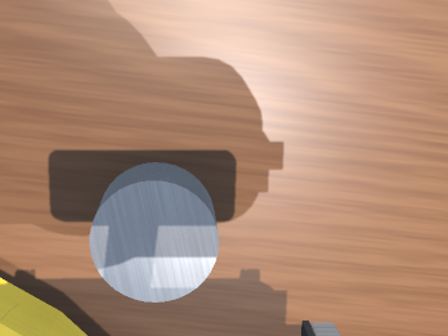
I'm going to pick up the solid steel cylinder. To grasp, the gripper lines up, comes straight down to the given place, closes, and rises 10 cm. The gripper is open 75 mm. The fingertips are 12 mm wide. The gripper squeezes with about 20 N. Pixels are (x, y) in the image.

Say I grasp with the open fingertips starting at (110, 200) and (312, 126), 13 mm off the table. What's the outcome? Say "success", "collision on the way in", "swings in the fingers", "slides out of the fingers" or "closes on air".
collision on the way in
